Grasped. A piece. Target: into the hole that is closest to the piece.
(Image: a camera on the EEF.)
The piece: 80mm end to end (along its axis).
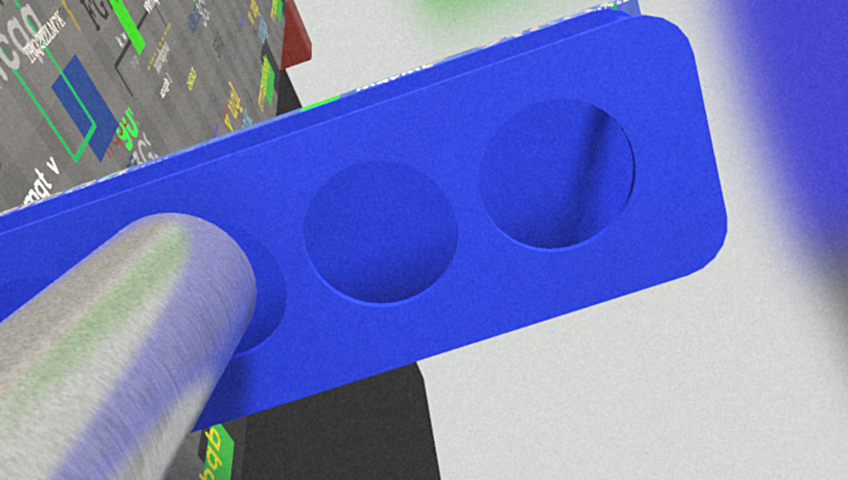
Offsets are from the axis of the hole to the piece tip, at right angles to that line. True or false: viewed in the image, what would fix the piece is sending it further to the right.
True

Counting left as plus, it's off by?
3.3 mm

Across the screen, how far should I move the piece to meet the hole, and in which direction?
3.3 mm to the right

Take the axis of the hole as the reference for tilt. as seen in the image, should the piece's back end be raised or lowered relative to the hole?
it should be lowered.

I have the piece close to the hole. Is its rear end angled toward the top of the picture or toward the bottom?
Top

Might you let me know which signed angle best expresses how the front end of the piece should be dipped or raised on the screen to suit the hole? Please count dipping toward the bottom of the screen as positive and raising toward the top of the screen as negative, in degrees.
-2°

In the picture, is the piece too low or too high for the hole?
It's too high in the picture.

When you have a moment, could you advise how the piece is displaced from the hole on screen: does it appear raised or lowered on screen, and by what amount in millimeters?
Raised, 5.7 mm

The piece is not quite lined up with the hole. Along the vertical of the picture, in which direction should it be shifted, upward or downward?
Downward

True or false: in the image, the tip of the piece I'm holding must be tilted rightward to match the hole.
False

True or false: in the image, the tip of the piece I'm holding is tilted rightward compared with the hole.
True
